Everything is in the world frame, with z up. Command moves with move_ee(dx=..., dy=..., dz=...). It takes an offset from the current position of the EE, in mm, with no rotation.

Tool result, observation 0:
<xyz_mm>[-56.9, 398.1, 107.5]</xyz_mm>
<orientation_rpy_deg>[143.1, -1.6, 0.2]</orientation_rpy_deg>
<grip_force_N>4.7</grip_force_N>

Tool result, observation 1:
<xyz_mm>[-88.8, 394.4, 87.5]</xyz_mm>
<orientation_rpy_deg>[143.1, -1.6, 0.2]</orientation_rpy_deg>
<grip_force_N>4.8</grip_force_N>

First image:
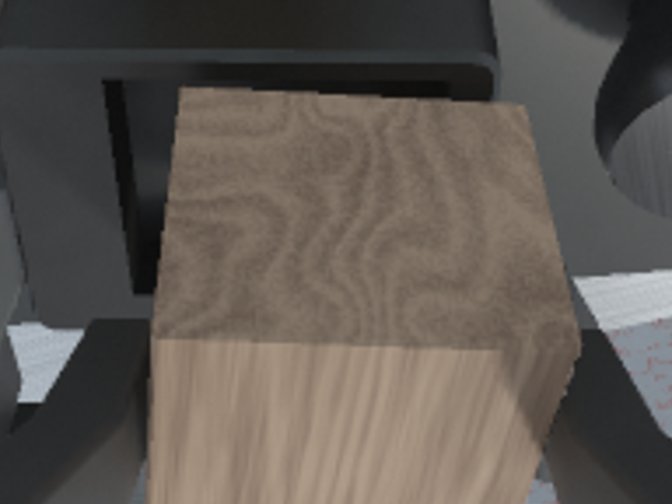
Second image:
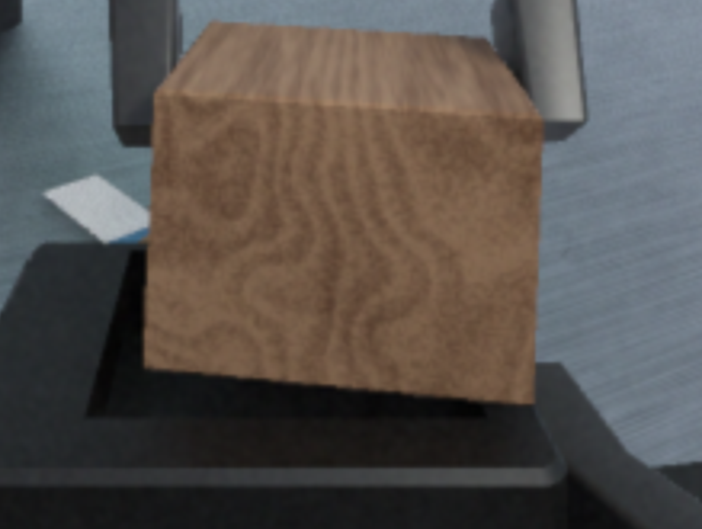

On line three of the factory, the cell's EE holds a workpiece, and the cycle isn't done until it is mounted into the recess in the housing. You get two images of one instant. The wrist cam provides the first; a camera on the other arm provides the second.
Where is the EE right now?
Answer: [-88.8, 394.4, 87.5]
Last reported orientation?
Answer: [143.1, -1.6, 0.2]
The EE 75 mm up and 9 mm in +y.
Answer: move_ee(dx=0.0, dy=9.0, dz=75.0)
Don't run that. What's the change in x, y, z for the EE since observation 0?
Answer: [-31.9, -3.7, -20.0]
